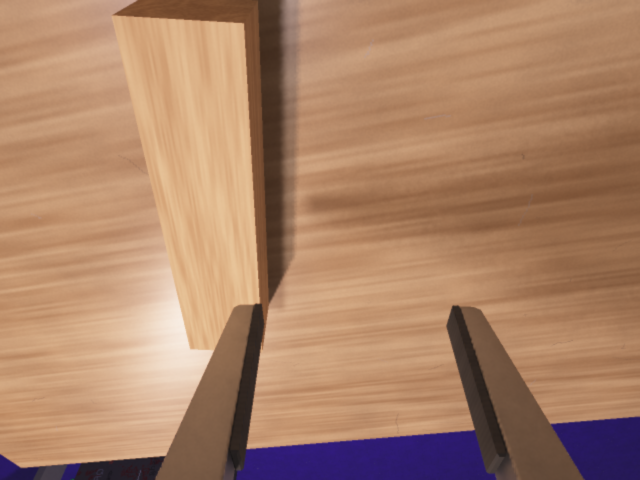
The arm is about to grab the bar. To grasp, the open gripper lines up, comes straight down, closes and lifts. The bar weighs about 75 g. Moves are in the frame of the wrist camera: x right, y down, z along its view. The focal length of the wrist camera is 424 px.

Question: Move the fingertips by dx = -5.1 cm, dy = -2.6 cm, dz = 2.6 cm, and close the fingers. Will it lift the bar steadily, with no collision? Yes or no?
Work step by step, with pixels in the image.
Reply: Open fingertips: [131, 229] and [284, 230]
Their height above the table: 2.4 cm
Way in: clear.
The fingers overlap it by 0.4 cm from their tips.
Width at the pads: 3.2 cm
Once gripped, the pads press on it head-on.
Weight: about 75 g
Center of mass: [217, 210], 0.1 cm horizontally from the middle of where it's gripped
The pads can hold that.
Answer: Yes
